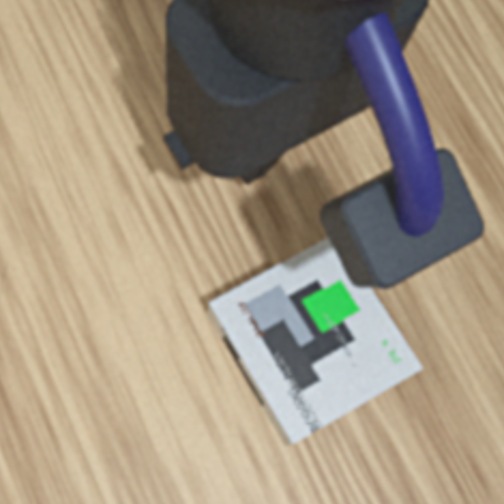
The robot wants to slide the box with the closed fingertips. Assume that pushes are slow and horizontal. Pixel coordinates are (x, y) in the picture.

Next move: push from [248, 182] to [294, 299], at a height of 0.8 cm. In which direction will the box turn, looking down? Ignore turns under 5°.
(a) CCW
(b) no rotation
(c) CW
b
